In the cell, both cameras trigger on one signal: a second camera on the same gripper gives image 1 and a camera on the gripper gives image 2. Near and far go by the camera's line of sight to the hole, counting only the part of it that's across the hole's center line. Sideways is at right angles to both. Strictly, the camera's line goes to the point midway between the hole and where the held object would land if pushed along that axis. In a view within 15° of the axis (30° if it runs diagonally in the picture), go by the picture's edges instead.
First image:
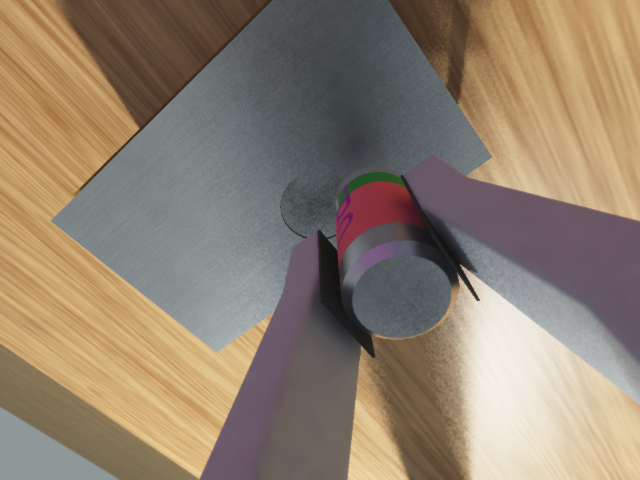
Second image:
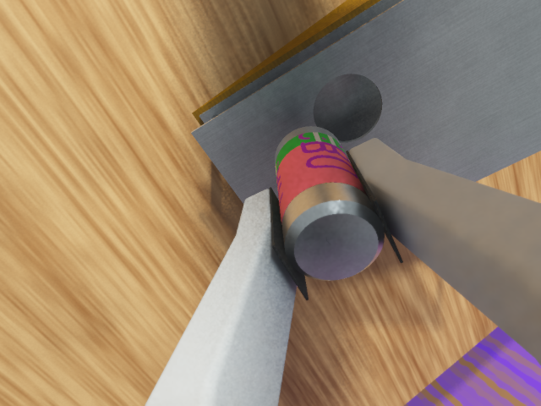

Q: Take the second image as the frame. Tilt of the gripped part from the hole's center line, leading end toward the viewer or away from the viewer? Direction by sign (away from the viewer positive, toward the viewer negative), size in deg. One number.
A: -2
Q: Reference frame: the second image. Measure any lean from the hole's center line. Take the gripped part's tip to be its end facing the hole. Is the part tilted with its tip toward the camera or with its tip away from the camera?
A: It's tilted 2° with its tip toward the camera.
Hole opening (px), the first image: (317, 207)
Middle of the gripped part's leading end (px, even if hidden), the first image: (372, 201)
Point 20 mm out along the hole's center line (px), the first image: (318, 233)
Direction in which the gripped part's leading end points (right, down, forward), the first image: [0.00, -0.45, 0.89]
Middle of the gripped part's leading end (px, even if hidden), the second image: (307, 156)
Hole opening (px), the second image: (347, 109)
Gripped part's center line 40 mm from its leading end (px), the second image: (328, 223)
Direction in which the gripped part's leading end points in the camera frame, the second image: [-0.04, -0.52, 0.85]
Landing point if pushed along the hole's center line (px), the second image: (301, 133)
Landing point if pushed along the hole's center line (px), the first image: (364, 174)
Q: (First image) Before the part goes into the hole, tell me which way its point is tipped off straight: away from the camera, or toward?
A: Away
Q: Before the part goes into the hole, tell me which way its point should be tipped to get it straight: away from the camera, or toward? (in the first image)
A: Toward
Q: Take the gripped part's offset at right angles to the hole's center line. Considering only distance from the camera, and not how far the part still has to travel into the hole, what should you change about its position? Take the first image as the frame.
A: Move it farther from the camera
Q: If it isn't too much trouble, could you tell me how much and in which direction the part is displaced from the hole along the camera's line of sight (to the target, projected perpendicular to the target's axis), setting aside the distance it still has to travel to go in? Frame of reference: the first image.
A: 9 mm toward the camera
